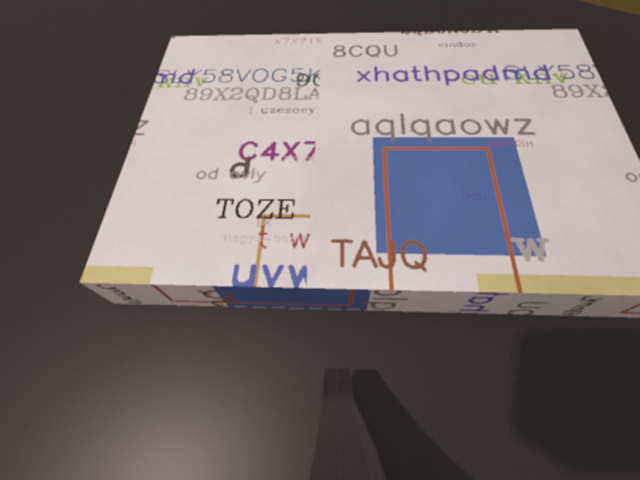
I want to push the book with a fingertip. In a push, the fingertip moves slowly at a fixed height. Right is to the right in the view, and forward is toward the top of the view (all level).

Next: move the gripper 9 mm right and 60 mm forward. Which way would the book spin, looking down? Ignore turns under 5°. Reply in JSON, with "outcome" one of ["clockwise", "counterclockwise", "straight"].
{"outcome": "straight"}

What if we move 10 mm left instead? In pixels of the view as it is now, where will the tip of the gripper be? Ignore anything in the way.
(306, 376)

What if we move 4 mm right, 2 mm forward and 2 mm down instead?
(348, 371)
